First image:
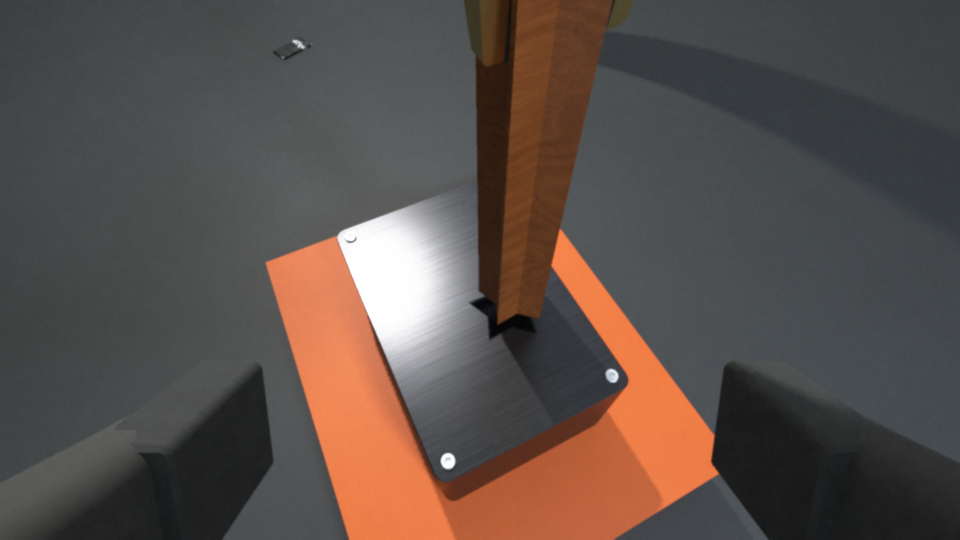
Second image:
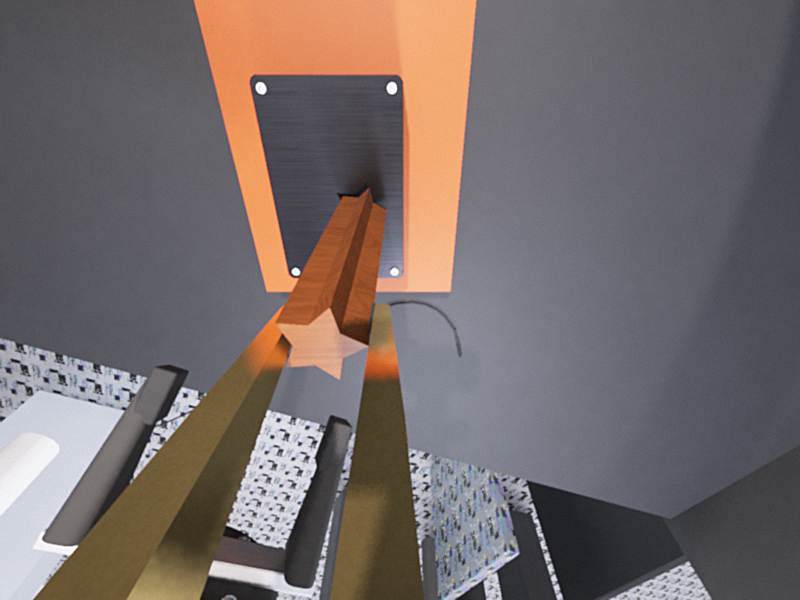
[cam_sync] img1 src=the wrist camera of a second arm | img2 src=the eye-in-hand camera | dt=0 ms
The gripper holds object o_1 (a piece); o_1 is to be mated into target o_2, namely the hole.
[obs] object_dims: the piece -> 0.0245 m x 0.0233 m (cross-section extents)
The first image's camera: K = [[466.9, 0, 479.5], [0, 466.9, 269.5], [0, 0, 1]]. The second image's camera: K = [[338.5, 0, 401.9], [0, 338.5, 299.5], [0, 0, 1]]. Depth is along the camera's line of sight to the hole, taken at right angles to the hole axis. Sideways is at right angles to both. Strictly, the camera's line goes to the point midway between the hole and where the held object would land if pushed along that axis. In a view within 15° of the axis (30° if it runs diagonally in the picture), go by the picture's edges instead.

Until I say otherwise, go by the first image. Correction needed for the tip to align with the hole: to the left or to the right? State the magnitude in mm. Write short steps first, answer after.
Tip at [513, 296], hole at [507, 307]
Gap along the axis ≈ 5.2 mm
Pushed straight in, it lands at [512, 303]
Its miss has a component of 4.6 px to the right
Scale that way ≈ 2.66 px/mm
Offset = 4.6 / 2.66 = 1.7 mm
So: 1.7 mm left

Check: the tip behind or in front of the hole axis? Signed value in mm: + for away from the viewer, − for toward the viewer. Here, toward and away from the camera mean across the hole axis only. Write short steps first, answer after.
The first image: tip at [513, 296], hole at [507, 307]
The second image: tip at [363, 210], hole at [359, 208]
Let g be the gap along the axis, d the offset away from the first image's camera, and s the offset to the right in the first image
s ≈ 1.7 mm
In the first image it looks 4.4 mm out along the axis: 0.47 g + 0.88 d - 0.01 s = 4.4
In the second image it looks -0.1 mm out along the axis: 0.32 g - 0.93 d + 0.19 s = -0.1
Solving: g = 5.2 mm, d = 2.2 mm
So: 2.2

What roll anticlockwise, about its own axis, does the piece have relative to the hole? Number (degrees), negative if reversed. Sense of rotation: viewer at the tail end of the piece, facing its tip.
0
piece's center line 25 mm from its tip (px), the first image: [517, 258]
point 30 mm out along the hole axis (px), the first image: [511, 263]
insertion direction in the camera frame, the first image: [0.00, 0.54, 0.84]
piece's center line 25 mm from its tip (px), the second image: [358, 226]
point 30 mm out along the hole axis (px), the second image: [352, 227]
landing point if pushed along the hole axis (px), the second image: [364, 207]

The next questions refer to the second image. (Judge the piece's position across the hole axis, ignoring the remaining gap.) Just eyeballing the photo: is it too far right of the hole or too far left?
It's too far right.

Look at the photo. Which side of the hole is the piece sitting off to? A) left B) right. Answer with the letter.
B
